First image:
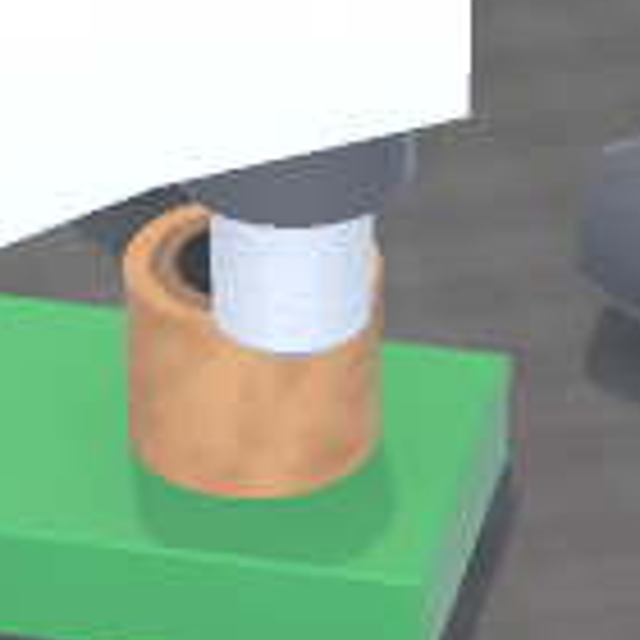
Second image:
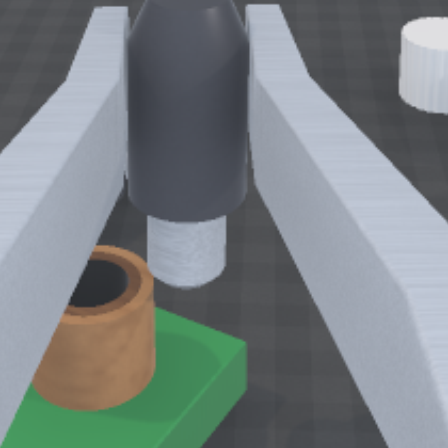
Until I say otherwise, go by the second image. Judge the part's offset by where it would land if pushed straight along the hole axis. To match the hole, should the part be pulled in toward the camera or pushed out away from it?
Pushed out

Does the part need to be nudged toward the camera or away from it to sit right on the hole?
Away from it

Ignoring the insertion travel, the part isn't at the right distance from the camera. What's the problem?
It's too close to the camera.

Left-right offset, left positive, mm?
-14.6 mm

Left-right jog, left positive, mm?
14.6 mm

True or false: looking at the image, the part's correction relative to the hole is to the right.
False
